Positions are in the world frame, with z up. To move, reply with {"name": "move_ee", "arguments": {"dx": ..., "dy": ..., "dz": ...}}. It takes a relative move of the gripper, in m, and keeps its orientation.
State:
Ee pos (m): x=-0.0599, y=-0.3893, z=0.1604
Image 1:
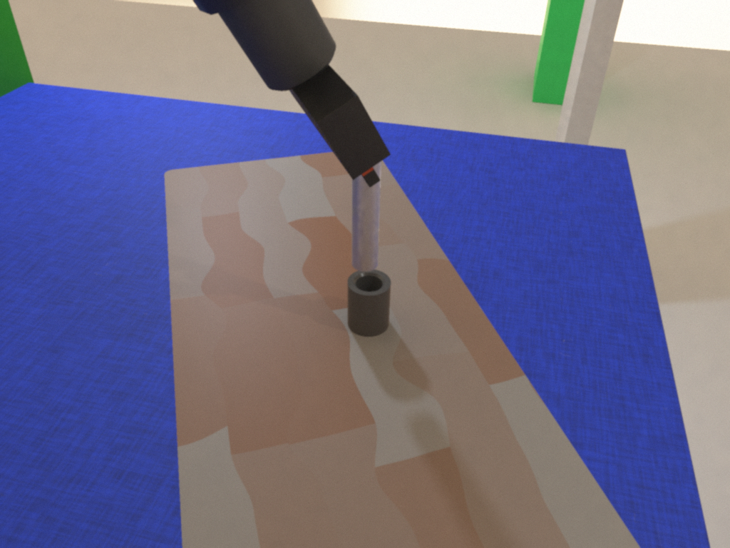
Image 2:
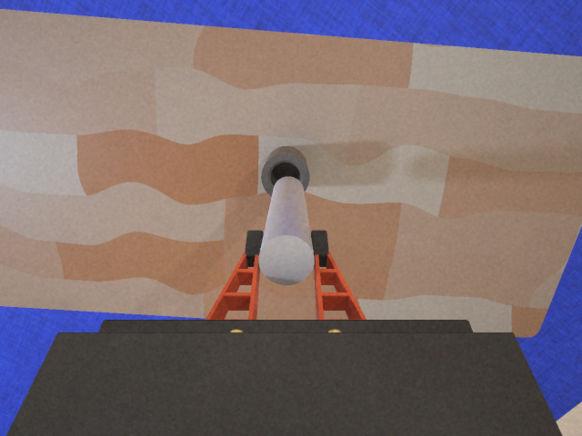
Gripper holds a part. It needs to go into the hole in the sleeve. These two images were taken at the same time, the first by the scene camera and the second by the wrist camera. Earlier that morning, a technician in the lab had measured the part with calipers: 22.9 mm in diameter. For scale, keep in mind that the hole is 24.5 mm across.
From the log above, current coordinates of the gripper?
x=-0.0599, y=-0.3893, z=0.1604
